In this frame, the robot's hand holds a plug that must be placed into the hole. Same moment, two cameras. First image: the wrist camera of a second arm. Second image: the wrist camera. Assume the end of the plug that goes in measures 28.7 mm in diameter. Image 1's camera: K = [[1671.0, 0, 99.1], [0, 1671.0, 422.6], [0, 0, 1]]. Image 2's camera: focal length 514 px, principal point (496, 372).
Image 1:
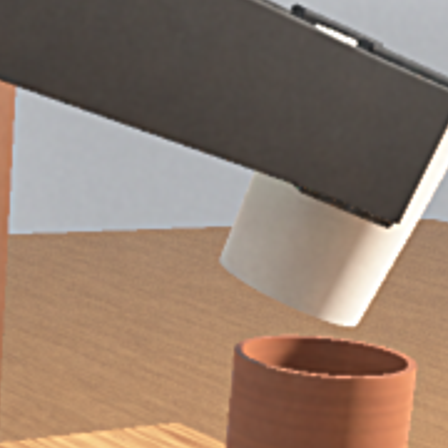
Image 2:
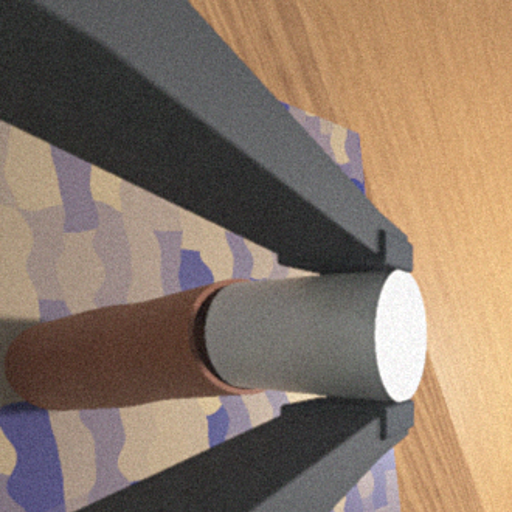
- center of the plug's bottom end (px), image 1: (288, 291)
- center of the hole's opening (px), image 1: (325, 355)
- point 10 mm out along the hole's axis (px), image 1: (330, 299)
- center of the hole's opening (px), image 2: (247, 336)
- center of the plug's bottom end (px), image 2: (245, 335)
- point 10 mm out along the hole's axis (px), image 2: (270, 333)
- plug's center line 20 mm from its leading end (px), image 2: (318, 335)
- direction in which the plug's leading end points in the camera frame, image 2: [-0.98, -0.02, 0.20]
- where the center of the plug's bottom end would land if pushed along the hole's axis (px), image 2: (218, 339)
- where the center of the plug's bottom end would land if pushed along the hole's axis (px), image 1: (281, 355)
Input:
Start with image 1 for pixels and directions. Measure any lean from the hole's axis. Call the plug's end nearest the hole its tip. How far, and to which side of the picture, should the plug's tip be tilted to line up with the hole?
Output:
20° to the right
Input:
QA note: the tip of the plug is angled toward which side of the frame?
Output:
Left
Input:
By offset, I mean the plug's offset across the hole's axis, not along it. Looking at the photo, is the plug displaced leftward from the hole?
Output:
Yes
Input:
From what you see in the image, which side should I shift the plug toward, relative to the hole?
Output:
The right
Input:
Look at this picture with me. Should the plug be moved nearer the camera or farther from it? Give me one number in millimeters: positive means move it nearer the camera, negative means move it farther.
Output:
-3.3 mm
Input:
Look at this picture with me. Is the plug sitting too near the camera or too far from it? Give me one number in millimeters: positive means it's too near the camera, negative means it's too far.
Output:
+3.3 mm
